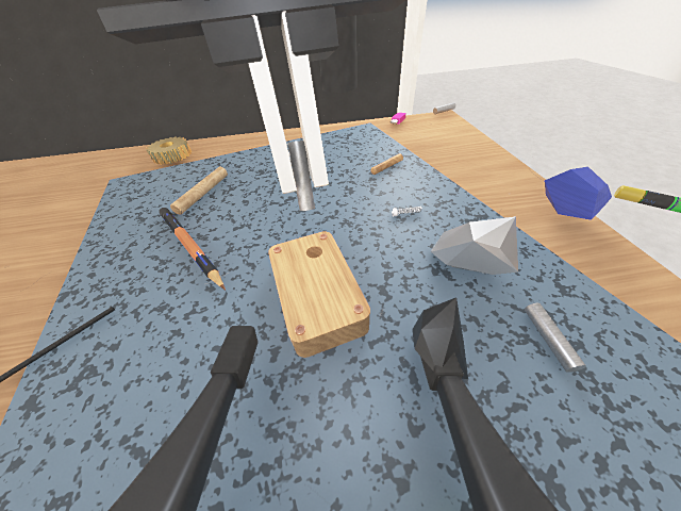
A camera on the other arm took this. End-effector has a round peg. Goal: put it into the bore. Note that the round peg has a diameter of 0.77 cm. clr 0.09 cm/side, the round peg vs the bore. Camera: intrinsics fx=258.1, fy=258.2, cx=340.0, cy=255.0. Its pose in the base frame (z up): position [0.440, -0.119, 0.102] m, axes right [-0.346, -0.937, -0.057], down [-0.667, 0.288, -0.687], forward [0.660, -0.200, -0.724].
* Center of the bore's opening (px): (314, 251)
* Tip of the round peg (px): (307, 209)
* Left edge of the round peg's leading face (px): (299, 210)
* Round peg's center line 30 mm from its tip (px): (296, 144)
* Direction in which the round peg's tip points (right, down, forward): [0.13, 0.94, 0.31]
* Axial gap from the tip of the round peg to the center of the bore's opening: 30 mm
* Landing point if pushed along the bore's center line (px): (315, 252)
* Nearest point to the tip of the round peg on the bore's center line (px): (306, 209)
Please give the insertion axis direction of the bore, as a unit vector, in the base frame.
[0.00, 0.00, -1.00]
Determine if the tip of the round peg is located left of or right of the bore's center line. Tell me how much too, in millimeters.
0 mm
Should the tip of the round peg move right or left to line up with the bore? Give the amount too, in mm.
0 mm
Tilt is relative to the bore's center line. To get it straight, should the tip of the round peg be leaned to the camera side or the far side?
Lean it 29° to the far side.
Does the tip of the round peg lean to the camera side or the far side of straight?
It leans to the camera side, by 29°.
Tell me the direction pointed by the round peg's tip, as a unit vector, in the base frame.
[-0.47, 0.09, -0.88]
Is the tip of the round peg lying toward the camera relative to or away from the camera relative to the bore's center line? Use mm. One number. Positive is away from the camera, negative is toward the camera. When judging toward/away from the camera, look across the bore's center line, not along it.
0
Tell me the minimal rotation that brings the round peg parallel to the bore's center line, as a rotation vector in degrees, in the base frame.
[-6, -28, 0]
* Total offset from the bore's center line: 0 mm
